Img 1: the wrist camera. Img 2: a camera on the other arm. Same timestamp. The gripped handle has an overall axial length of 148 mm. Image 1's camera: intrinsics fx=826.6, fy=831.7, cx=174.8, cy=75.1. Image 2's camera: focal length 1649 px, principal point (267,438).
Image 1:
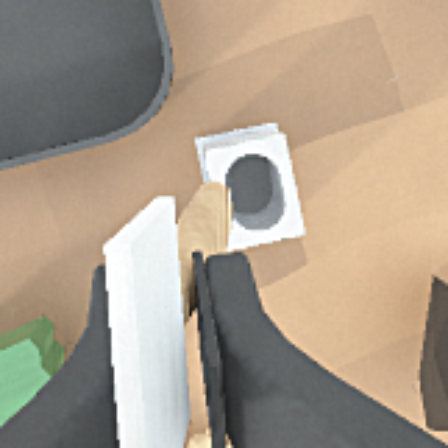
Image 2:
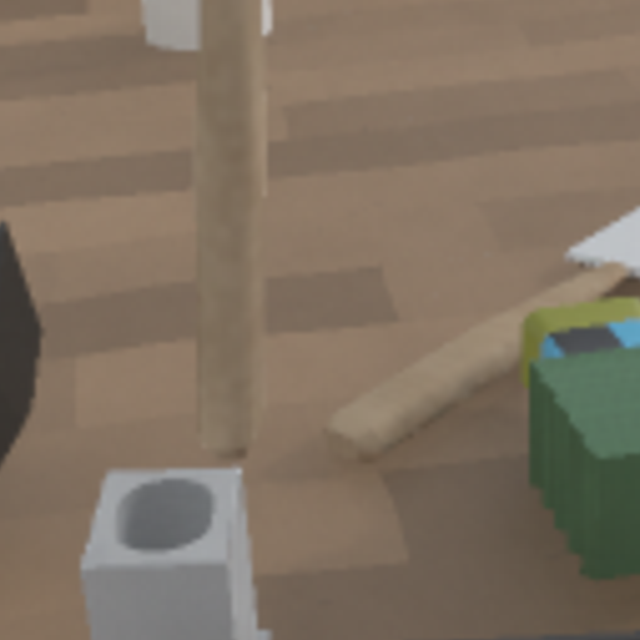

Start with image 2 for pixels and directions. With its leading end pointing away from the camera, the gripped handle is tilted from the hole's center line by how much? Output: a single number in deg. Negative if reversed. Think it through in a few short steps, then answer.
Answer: If it were straight, the gripped handle would be seen about 60° from end-on
It's seen about 59° from end-on
Its back end leans 60 - 59 = 1° nearer to the camera, so its leading end points further from the camera
=> +1
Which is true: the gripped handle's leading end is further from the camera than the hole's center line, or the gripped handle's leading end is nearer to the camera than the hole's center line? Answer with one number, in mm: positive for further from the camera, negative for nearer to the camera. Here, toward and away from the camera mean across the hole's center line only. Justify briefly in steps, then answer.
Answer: Leading end at (230,447), hole at (163,514)
Gap along the axis ≈ 11.9 mm
Pushed straight in, it lands at (237,510)
Its miss has a component of 5.1 px nearer to the camera
Scale that way ≈ 3.23 px/mm
Offset = 5.1 / 3.23 = 1.6 mm
=> -1.6
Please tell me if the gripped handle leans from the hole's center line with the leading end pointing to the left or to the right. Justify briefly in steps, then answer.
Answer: Leading end at (230,447)
50 mm back along its center line: (230,150)
If it were straight, that would be at (200,148)
The difference has a component of 30.0 px to the right
At about 6.93 px/mm, that's 30.0 / 6.93 = 4.3 mm
Its back end leans asin(4.3 / 50) = 5° that way, so its leading end points to the left
=> left
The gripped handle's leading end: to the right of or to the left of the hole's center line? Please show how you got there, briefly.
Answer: Leading end at (230,447), hole at (163,514)
Gap along the axis ≈ 11.9 mm
Pushed straight in, it lands at (237,510)
Its miss has a component of 73.5 px to the right
Scale that way ≈ 6.13 px/mm
Offset = 73.5 / 6.13 = 12.0 mm
=> right
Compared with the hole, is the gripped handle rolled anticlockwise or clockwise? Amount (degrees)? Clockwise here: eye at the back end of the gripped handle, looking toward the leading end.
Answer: 7° clockwise
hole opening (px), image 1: (255,192)
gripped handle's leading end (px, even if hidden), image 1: (215,207)
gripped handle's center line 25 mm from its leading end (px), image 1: (210,220)
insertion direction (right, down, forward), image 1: [0.01, 0.03, 1.00]
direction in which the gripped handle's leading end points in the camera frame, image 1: [0.10, 0.03, 0.99]
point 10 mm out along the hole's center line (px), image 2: (157,461)
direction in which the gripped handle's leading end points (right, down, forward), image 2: [-0.01, 0.86, 0.51]
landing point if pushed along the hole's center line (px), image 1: (214,202)
